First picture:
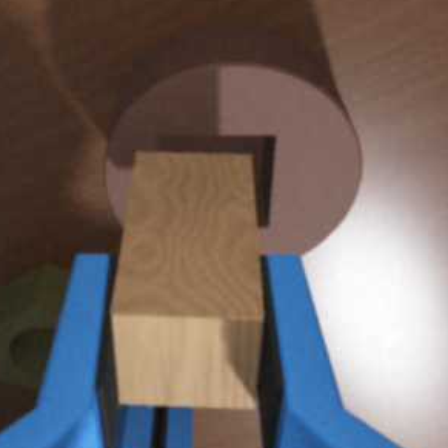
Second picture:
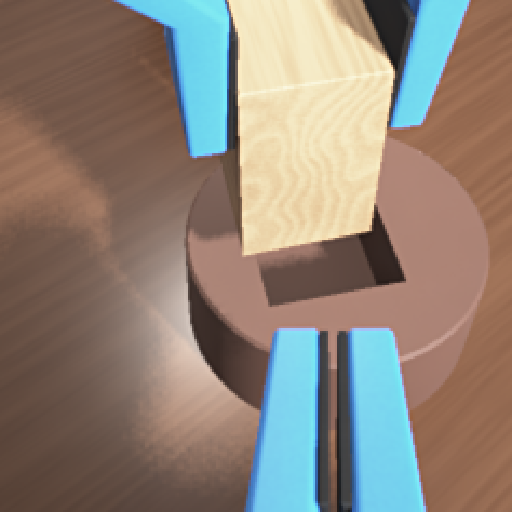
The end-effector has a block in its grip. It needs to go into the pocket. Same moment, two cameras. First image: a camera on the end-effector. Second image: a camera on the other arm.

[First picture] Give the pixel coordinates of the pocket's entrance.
(215, 183)
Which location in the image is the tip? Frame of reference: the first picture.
(193, 196)
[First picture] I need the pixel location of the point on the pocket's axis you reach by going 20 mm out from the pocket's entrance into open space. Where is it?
(219, 243)
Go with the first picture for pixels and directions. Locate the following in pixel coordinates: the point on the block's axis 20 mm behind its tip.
(190, 267)
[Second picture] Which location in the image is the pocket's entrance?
(320, 238)
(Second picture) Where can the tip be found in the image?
(292, 193)
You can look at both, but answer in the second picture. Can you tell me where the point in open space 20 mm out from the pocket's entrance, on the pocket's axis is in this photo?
(328, 167)
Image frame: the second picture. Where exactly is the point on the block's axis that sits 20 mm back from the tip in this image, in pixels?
(294, 121)
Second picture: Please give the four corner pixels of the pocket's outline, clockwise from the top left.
(240, 197), (365, 178), (406, 281), (269, 306)
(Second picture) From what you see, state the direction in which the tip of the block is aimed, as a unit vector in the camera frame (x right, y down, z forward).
[-0.05, 0.66, 0.75]
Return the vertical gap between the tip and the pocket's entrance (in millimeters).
9.8
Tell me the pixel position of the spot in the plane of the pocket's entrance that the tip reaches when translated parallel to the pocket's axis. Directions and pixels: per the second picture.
(289, 226)
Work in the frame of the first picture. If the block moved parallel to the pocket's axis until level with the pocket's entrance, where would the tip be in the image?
(192, 169)
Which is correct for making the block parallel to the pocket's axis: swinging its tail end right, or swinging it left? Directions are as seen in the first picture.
Right
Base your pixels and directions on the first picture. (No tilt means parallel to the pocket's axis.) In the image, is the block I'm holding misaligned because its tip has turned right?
Yes
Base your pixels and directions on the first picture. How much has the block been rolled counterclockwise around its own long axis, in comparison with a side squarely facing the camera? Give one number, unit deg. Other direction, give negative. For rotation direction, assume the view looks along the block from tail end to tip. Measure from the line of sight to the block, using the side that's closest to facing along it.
1.3
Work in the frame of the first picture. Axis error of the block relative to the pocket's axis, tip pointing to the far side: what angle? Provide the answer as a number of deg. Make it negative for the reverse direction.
-3.1
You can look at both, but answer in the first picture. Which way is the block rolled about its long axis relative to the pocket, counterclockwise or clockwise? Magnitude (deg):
0.0 degrees
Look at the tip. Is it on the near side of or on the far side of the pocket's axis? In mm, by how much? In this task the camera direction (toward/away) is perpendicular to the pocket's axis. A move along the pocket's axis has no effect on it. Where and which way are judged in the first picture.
4.3 mm to the near side
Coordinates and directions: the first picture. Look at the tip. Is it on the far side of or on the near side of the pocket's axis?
Near side
